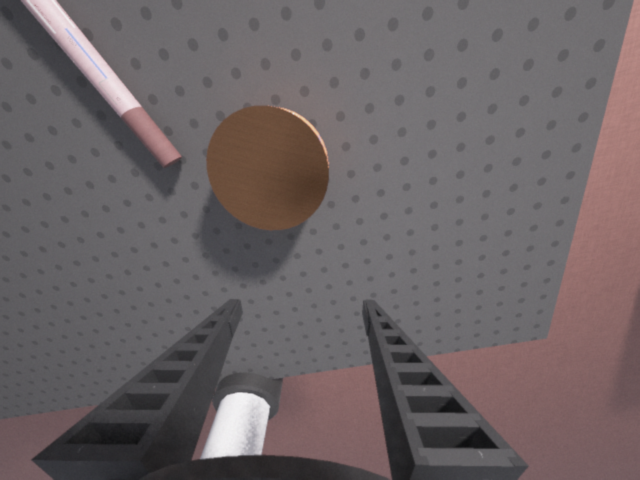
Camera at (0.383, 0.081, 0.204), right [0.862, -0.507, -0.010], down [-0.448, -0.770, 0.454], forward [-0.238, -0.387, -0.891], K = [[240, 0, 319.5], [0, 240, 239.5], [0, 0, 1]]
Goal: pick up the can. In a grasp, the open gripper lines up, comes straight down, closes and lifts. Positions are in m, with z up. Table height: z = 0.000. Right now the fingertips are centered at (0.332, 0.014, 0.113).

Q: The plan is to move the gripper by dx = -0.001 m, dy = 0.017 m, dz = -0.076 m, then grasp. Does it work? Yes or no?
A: No
